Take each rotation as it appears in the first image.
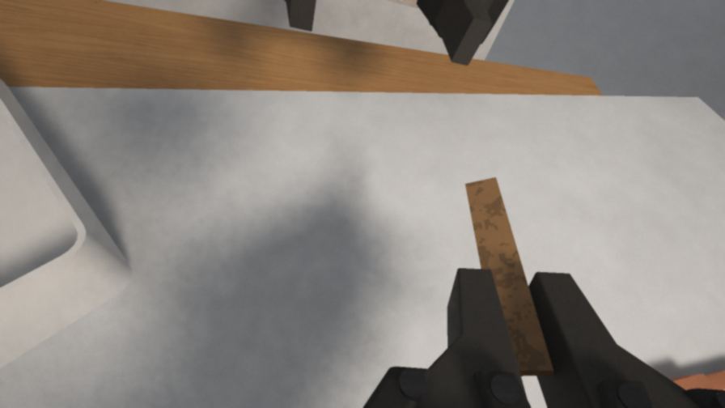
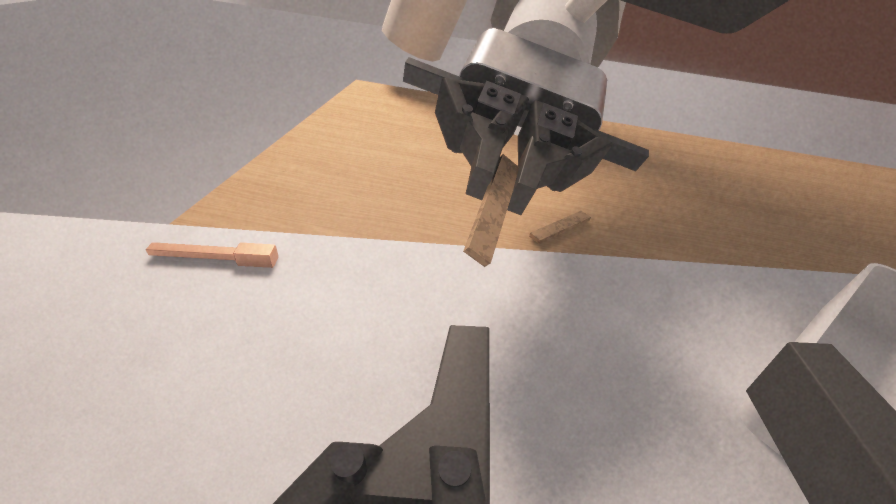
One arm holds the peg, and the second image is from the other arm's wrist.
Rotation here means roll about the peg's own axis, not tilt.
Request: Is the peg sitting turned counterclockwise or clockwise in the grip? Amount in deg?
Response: Counterclockwise, 21°

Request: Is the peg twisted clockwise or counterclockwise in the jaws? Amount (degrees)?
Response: Counterclockwise, 21°
